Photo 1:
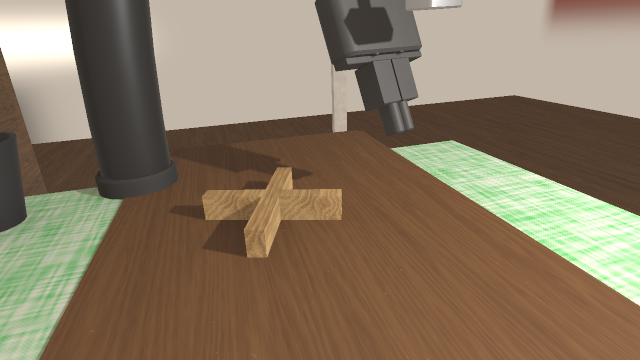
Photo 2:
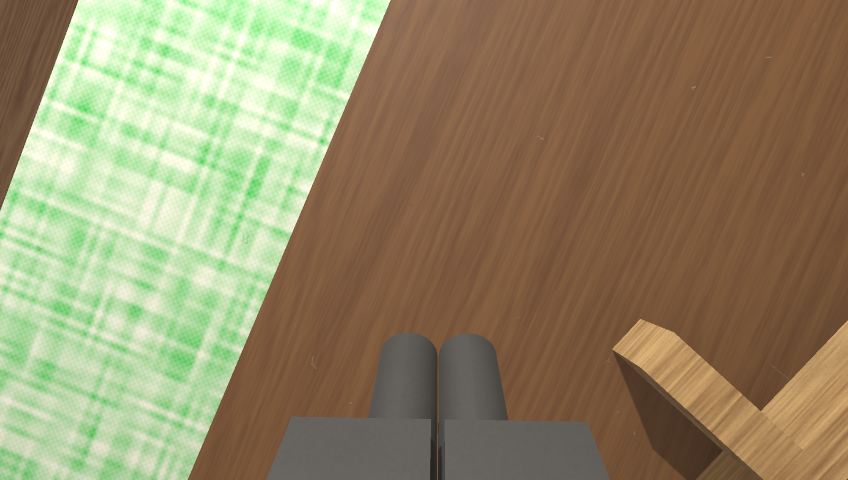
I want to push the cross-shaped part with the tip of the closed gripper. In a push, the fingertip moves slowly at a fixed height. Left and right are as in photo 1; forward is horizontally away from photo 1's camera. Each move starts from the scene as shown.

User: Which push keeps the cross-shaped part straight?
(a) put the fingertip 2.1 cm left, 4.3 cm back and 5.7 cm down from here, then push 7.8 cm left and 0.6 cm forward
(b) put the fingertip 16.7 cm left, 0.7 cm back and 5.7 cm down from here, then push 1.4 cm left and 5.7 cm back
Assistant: (a)

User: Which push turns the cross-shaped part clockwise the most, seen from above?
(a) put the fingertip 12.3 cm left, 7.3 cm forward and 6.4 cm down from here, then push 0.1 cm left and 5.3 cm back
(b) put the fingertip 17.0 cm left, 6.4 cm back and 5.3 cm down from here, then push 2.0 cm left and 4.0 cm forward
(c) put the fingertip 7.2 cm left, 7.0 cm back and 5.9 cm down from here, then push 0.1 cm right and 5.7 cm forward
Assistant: (b)

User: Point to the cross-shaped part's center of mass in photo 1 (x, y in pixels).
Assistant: (273, 204)

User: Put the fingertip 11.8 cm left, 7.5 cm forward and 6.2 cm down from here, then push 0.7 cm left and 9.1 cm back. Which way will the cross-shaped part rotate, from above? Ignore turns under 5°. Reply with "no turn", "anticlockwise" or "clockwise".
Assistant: no turn

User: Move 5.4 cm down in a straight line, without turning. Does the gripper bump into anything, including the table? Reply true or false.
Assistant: false

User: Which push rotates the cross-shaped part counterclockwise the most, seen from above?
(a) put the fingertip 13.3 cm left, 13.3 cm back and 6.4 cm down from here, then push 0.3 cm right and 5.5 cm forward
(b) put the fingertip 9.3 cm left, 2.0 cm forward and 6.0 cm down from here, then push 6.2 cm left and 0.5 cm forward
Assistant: (b)

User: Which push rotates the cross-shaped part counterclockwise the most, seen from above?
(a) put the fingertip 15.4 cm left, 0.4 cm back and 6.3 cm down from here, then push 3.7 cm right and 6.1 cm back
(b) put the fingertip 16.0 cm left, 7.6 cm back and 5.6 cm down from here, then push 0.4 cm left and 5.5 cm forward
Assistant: (a)

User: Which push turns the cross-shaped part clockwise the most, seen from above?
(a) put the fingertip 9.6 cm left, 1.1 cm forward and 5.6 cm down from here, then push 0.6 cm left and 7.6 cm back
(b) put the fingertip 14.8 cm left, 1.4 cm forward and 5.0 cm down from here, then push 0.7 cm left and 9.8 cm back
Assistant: (a)
